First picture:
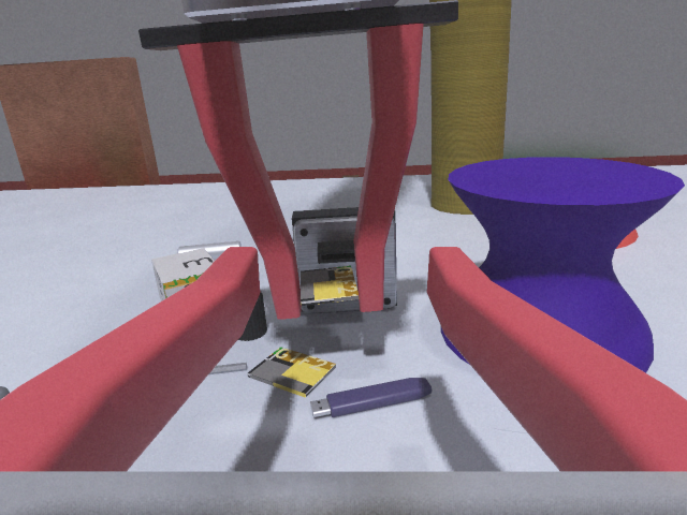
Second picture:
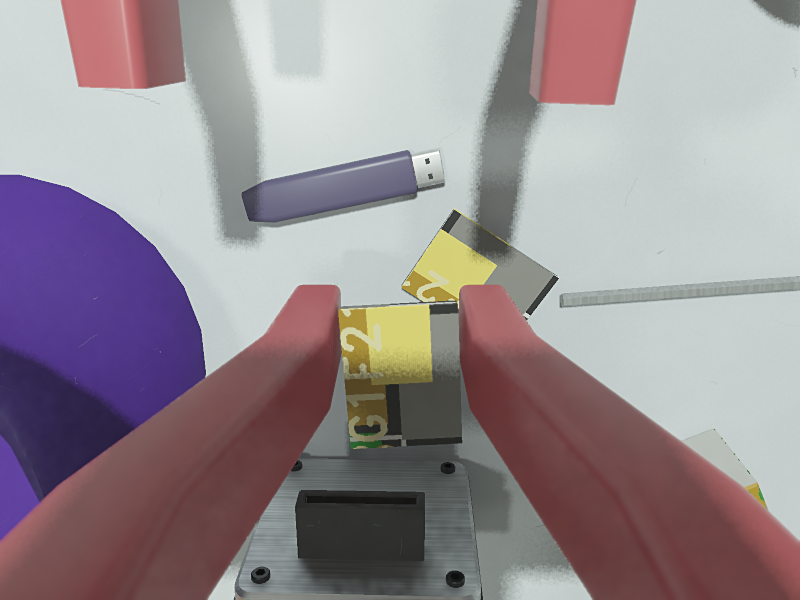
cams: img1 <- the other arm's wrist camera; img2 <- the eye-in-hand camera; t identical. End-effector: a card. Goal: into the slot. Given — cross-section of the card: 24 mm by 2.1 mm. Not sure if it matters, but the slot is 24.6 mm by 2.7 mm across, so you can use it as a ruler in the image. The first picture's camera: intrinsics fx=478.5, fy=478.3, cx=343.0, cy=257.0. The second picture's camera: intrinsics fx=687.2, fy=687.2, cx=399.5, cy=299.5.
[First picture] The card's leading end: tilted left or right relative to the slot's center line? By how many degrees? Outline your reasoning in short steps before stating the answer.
Leading end at (325, 270)
30 mm back along its center line: (329, 298)
If it were straight, that would be at (325, 298)
The difference has a component of 4.1 px right
At about 2.43 px/mm, that's 4.1 / 2.43 = 1.7 mm
Its tail end leans asin(1.7 / 30) = 3° that way, so its leading end points left
So: left, 3°
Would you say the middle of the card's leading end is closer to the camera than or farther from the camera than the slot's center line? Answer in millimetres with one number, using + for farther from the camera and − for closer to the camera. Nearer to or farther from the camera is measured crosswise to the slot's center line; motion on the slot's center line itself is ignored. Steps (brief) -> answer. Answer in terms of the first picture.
The first picture: leading end at (325, 270), slot at (346, 256)
The second picture: leading end at (406, 444), slot at (360, 498)
Let g be the gap along the axis, d the offset away from the first picture's camera, and s the offset to the right in the first picture
s ≈ -10.0 mm
In the first picture it looks 5.6 mm out along the axis: 0.37 g + 0.93 d + 0.05 s = 5.6
In the second picture it looks 10.9 mm out along the axis: 0.82 g + 0.57 d + 0.07 s = 10.9
Solving: g = 13.3 mm, d = 1.3 mm
So: 1.3
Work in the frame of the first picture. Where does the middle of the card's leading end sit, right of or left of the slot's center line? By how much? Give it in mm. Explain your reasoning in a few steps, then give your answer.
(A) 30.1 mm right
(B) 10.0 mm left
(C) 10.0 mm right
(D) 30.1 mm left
Leading end at (325, 270), slot at (346, 256)
Gap along the axis ≈ 13.2 mm
Pushed straight in, it lands at (326, 259)
Its miss has a component of 20.1 px left
Scale that way ≈ 2.02 px/mm
Offset = 20.1 / 2.02 = 10.0 mm
So: B
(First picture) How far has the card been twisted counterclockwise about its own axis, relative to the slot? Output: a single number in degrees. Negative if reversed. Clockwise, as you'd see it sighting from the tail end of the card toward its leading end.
2
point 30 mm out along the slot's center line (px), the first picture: (348, 281)
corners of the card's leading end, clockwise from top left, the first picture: (300, 270), (351, 265), (351, 269), (300, 274)
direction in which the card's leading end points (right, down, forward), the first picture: [-0.08, -0.37, 0.93]
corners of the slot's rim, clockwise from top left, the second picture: (306, 493), (416, 495), (416, 503), (304, 501)
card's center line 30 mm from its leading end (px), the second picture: (398, 314)
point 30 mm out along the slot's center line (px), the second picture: (358, 375)
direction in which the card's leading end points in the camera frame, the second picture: [0.06, 0.94, 0.32]
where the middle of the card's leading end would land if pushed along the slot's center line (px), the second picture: (406, 496)
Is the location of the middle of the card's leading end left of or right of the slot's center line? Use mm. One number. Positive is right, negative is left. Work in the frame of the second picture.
10.1
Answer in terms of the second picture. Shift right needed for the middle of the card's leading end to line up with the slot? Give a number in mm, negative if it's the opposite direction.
-10.1
